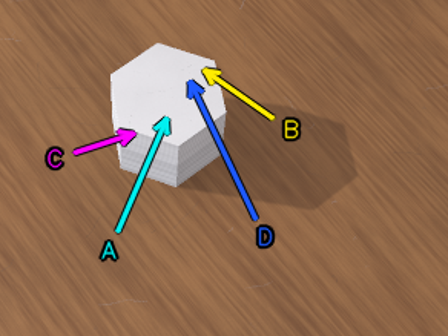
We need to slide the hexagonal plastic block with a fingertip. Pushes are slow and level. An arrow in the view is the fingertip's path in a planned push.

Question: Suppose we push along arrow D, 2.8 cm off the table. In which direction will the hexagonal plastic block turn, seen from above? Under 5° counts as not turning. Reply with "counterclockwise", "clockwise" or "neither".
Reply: counterclockwise
